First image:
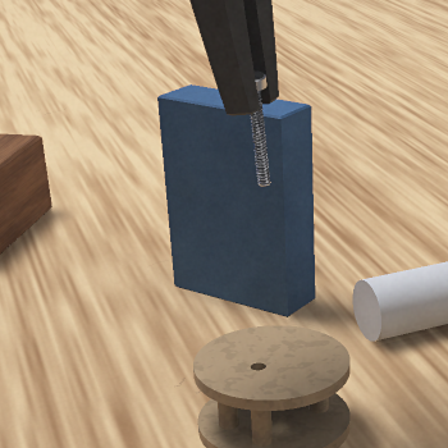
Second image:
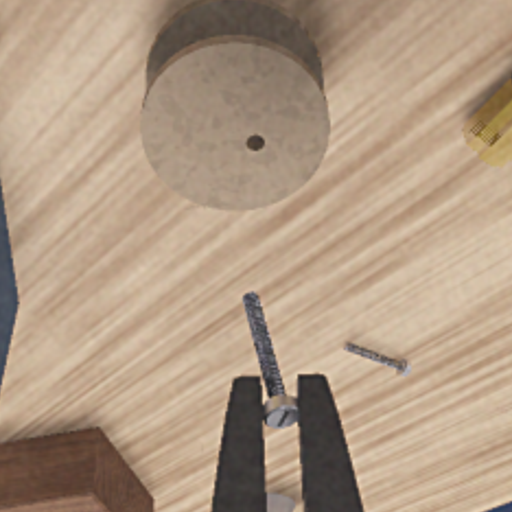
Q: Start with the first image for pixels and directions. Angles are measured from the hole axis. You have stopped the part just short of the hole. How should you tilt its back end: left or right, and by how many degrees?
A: Right, 3°
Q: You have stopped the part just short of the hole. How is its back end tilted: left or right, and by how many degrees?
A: Left, 3°
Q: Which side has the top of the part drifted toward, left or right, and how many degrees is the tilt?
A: Left, 3°
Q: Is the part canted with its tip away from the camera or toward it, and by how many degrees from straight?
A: Tip away from the camera, 9°
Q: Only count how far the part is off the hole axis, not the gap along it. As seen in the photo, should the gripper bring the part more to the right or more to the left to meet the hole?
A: It should bring it more to the left.
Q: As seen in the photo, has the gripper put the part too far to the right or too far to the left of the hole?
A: It has put it too far to the right.
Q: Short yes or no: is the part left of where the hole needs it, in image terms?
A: No
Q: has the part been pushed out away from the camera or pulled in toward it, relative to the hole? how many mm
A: pushed out away from the camera, 0.8 mm
